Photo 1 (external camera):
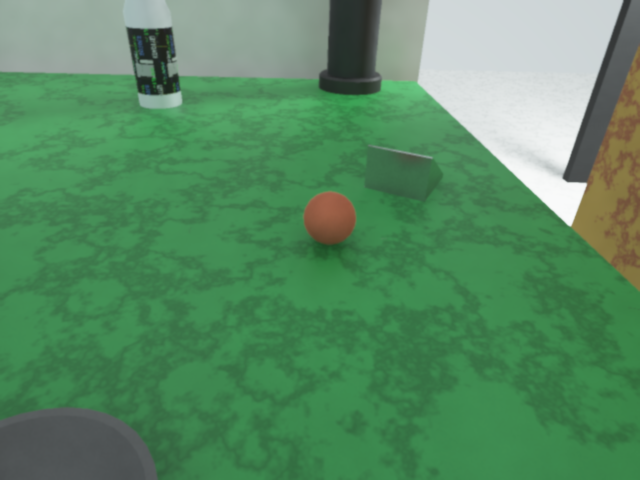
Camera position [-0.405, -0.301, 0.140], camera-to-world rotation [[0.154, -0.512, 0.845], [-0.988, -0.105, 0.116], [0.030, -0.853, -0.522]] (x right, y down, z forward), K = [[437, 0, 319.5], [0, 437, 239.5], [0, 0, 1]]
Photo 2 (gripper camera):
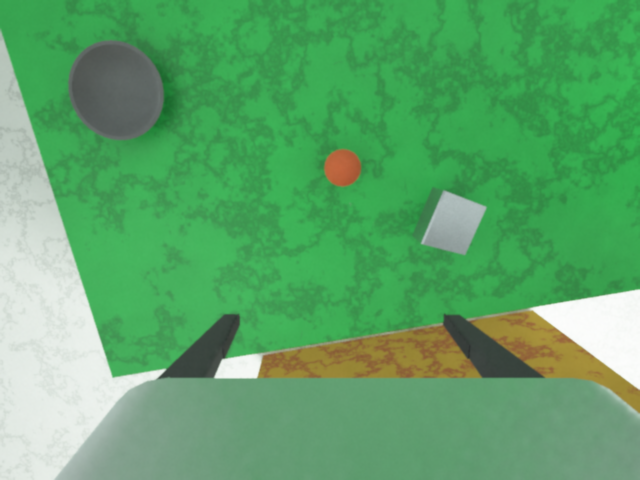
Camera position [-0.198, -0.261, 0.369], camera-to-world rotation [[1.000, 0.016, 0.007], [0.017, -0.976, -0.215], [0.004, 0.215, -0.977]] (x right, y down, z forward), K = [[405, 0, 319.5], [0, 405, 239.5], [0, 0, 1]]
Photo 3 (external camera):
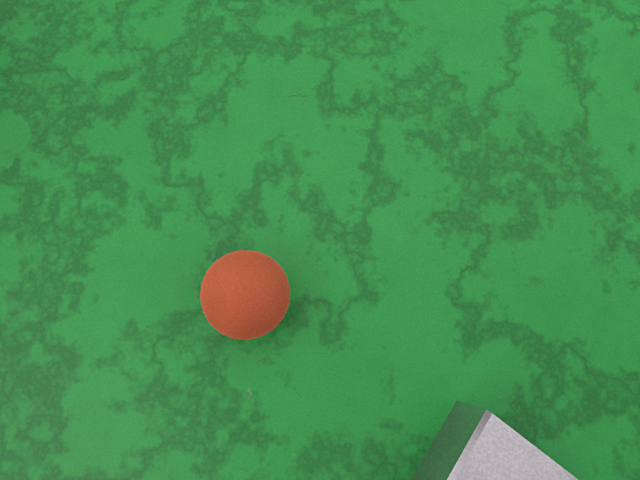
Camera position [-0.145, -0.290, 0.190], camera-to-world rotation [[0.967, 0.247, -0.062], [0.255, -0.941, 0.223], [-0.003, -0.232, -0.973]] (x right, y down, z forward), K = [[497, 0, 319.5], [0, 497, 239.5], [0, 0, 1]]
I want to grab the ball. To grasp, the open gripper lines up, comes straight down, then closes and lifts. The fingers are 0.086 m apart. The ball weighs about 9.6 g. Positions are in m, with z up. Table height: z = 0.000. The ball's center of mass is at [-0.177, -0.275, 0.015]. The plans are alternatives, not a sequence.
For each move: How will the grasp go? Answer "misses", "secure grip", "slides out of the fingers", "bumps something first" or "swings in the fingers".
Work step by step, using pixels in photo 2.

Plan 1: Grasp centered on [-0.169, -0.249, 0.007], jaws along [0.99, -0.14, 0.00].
Open fingertips: [302, 128] and [400, 145]
Their height above the table: 0.007 m
Way in: clear.
Between the pads: nothing. They close 0.009 m to the side of it.
Answer: misses

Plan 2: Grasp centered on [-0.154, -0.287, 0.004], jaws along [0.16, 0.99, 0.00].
Open fingertips: [357, 227] and [377, 132]
Their height above the table: 0.004 m
Way in: clear.
Between the pads: nothing. They close 0.006 m to the side of it.
Answer: misses

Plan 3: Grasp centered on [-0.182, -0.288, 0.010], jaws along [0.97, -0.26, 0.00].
Open fingertips: [289, 168] and [382, 195]
Their height above the table: 0.010 m
Way in: clear.
The fingers overlap it by 0.016 m from their tips.
They meet a corner or a slope.
That's too steep for friction to hold.
Answer: slides out of the fingers
